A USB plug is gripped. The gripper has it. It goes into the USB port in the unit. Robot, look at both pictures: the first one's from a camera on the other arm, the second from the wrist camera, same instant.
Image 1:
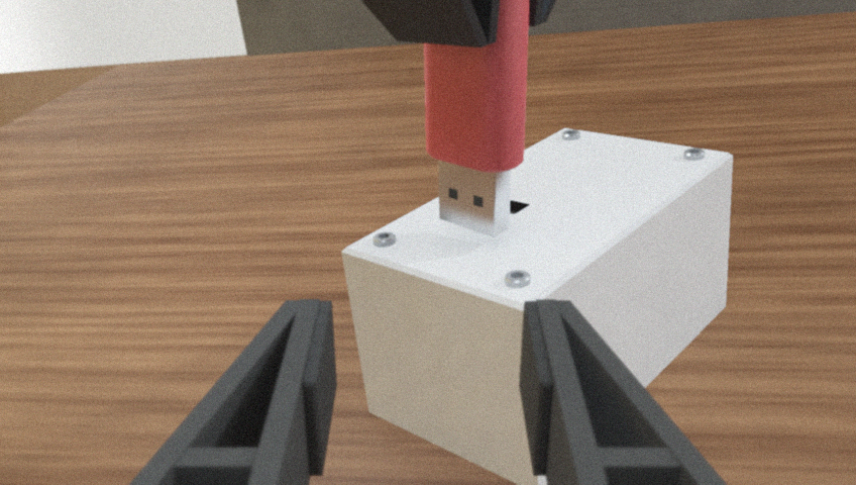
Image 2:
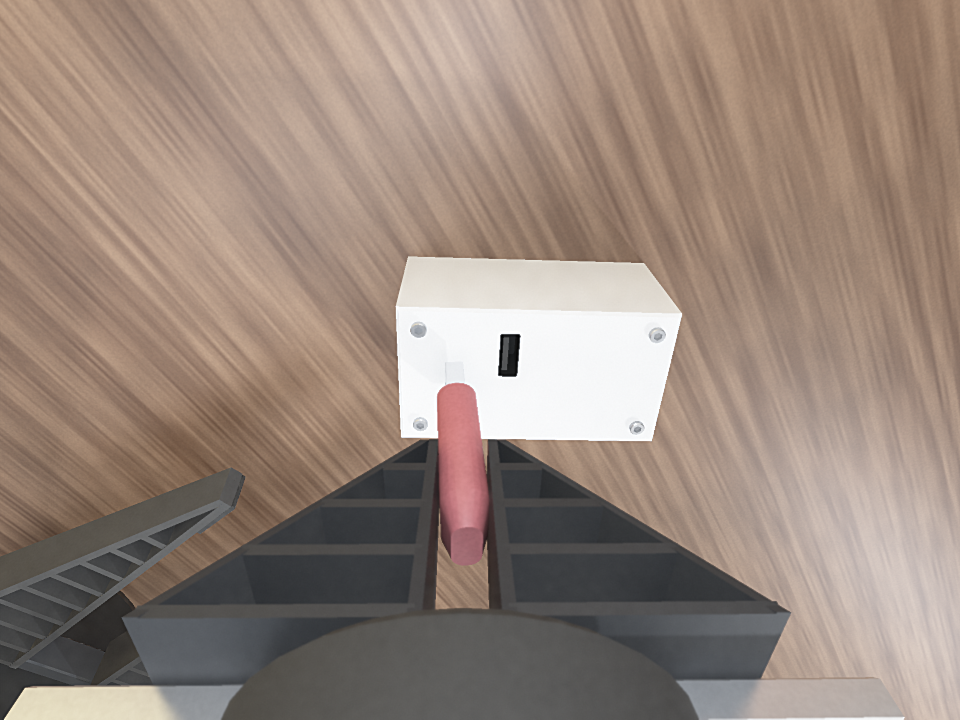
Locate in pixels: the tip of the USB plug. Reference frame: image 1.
(473, 224)
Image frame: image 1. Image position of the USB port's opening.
(495, 203)
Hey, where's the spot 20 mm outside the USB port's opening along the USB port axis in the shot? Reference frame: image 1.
(486, 99)
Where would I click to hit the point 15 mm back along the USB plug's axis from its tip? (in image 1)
(474, 140)
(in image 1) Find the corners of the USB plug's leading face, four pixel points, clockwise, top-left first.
(438, 219), (454, 211), (510, 229), (494, 238)
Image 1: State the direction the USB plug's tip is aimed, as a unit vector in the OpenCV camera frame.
[0.02, 0.90, 0.43]
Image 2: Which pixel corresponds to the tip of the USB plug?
(454, 380)
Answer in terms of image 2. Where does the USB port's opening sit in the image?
(509, 355)
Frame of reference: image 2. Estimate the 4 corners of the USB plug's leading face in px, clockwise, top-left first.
(444, 361), (463, 360), (462, 398), (445, 399)
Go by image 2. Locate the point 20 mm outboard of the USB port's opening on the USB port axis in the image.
(514, 400)
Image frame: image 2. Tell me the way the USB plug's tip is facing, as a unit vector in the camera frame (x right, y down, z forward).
[-0.08, -0.56, 0.82]
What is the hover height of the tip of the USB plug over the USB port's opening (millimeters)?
2.7
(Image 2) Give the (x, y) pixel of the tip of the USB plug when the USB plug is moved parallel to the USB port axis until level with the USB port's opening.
(454, 375)
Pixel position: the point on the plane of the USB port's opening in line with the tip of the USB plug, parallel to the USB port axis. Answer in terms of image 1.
(475, 238)
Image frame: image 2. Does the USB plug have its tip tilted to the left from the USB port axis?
Yes
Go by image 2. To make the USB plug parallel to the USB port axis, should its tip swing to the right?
Yes
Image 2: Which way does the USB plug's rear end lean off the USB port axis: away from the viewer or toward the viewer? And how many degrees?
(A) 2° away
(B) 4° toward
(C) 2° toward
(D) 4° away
D
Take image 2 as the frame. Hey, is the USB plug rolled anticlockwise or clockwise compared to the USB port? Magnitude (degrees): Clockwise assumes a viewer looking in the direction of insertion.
1° anticlockwise
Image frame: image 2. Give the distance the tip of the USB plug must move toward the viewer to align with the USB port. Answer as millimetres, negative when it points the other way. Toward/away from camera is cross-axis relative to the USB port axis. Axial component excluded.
5.0
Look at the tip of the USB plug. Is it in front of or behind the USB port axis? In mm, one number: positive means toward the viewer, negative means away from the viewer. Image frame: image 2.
-5.0
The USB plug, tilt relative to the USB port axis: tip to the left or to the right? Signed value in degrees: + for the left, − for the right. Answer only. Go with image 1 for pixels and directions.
5
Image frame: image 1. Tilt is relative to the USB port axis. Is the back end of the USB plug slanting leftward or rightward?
It slants rightward.
